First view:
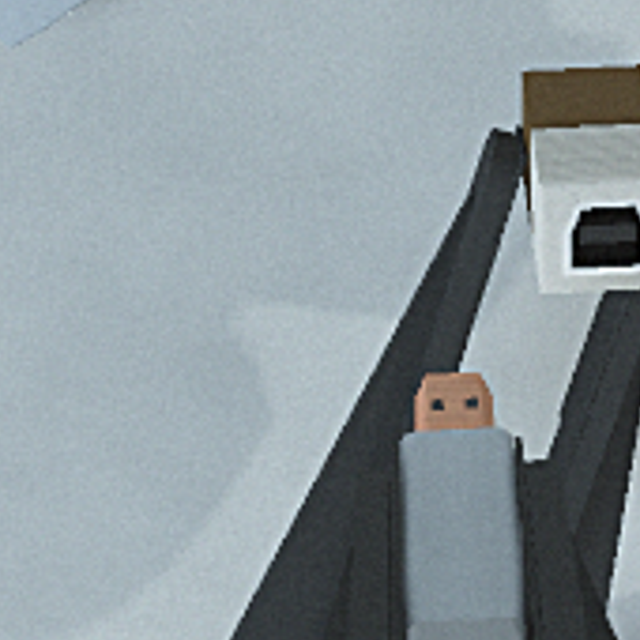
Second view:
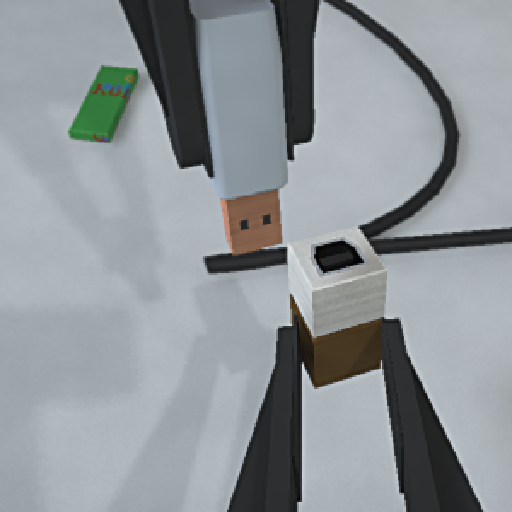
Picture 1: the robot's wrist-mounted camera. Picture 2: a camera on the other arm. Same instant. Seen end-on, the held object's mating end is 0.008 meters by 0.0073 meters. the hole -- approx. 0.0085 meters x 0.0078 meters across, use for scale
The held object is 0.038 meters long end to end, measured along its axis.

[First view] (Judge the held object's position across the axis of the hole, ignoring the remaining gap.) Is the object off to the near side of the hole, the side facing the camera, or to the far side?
far
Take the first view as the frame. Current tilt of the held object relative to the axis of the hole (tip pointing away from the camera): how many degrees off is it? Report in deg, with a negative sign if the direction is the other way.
1
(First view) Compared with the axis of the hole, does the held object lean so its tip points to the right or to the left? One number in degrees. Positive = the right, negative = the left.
0
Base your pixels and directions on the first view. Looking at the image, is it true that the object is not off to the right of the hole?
Yes
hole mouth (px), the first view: (608, 237)
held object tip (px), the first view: (454, 400)
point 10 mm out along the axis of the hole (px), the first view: (619, 285)
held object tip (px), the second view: (251, 236)
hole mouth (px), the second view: (336, 255)
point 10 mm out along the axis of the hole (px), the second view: (336, 214)
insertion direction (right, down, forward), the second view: [-0.02, 0.74, 0.68]
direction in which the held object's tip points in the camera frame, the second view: [-0.01, 0.74, 0.67]
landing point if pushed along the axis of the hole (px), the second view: (259, 310)
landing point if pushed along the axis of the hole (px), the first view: (448, 312)
